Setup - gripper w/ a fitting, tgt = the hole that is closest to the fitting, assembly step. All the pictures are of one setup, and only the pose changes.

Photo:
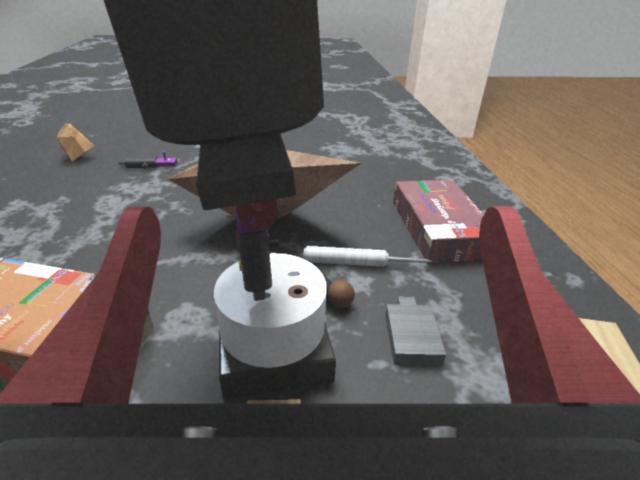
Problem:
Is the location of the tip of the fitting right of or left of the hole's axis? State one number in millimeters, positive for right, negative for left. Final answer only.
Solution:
-2
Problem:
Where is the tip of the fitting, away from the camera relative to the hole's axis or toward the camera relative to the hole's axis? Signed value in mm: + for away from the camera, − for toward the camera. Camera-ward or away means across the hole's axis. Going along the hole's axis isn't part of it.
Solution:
-4
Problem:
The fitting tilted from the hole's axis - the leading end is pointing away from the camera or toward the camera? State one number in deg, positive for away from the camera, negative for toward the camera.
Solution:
-4.8

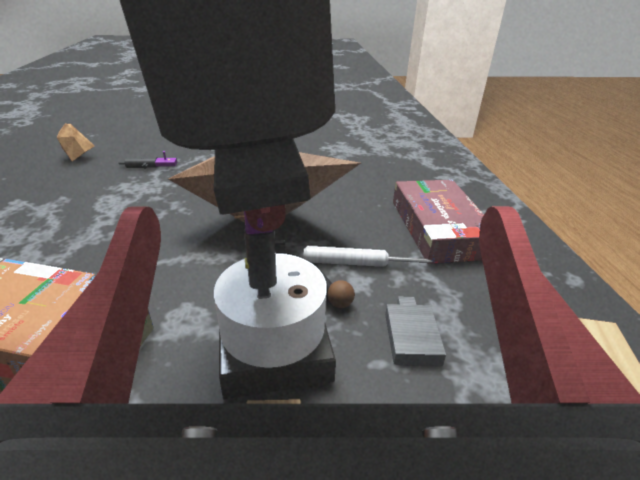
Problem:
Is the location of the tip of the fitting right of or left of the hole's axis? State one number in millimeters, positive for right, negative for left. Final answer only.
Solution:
0
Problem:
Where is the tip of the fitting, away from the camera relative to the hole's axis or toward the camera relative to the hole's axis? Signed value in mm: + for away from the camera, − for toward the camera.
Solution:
0
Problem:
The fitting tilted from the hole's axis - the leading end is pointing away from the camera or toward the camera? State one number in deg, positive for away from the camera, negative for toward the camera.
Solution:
0.0

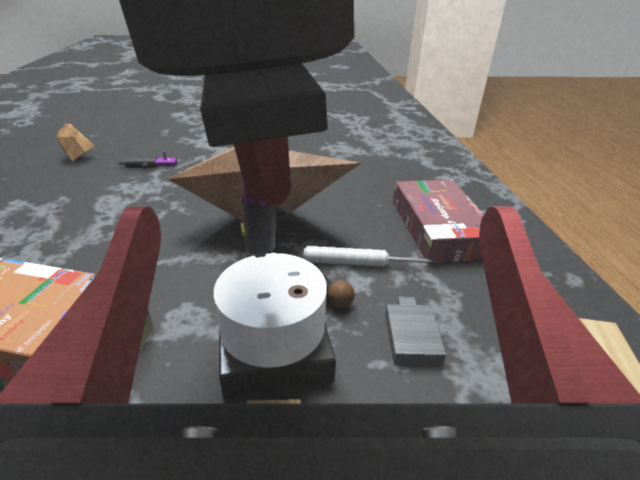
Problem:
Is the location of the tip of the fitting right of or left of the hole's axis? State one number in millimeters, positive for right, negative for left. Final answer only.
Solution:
0
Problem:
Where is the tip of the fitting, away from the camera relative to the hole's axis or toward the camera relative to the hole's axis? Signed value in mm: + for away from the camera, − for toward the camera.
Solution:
3
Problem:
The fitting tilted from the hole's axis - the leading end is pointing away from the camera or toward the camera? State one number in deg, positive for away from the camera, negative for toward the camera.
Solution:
18.0

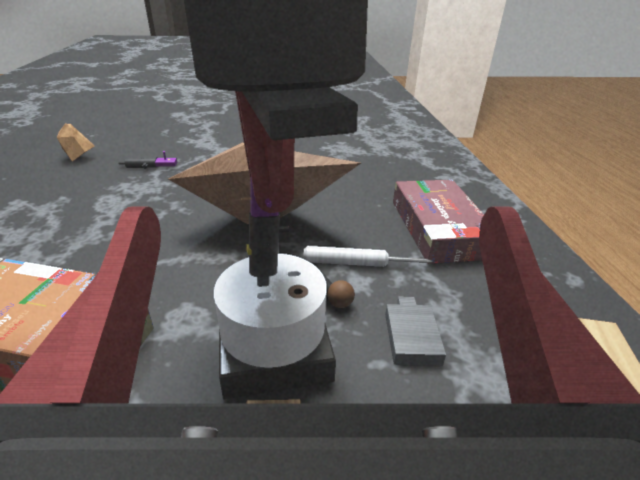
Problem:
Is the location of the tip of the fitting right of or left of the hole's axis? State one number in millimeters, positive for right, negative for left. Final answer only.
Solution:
0
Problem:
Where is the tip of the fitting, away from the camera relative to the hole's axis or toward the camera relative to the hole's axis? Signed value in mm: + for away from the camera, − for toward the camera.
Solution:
0
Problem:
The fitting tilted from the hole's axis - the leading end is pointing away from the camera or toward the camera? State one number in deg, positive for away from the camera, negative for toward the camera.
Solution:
-5.4

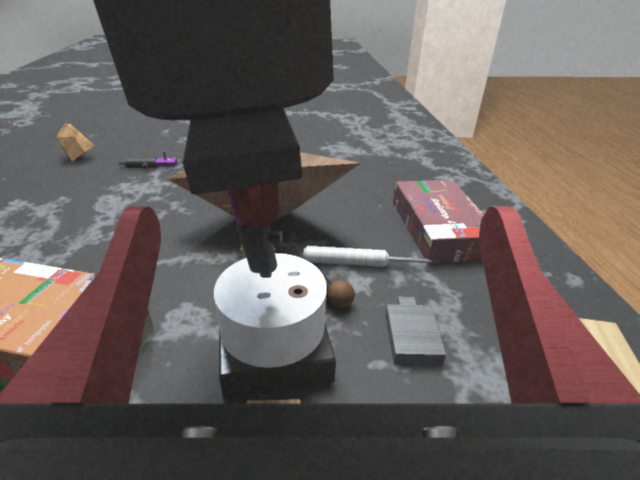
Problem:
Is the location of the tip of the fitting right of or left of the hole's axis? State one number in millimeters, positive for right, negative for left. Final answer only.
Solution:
1
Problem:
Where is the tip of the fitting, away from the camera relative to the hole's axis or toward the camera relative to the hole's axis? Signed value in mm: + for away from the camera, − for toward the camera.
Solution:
0
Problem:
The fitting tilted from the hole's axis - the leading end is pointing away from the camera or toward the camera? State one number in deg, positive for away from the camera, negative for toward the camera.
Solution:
13.2
